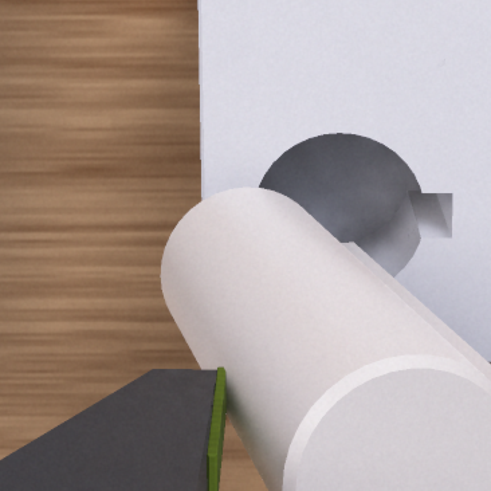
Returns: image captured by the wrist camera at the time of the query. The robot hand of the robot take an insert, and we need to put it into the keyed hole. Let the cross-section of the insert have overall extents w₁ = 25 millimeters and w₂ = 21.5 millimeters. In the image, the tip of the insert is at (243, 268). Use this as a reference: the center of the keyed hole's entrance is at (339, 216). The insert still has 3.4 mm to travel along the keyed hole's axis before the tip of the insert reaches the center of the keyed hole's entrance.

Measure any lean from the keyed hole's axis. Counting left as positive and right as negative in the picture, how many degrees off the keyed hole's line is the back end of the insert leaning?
-14°

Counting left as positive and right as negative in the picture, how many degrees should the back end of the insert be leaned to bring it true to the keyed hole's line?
14°

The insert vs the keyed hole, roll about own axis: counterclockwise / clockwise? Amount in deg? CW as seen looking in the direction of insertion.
1° clockwise

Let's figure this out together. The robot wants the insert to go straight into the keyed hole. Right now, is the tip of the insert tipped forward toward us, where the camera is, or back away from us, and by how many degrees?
Back away from us, 4 degrees.

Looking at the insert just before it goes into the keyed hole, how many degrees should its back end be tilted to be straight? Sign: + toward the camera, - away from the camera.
-4°

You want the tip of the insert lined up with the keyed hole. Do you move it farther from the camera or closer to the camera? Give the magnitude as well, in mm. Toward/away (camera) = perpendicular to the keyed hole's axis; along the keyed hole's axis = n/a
6 mm closer

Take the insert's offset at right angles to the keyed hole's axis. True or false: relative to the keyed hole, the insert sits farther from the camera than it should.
True
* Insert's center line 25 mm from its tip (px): (291, 329)
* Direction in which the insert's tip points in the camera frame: [-0.21, -0.18, 0.96]
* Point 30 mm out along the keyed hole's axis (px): (349, 301)
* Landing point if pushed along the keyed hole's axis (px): (244, 259)
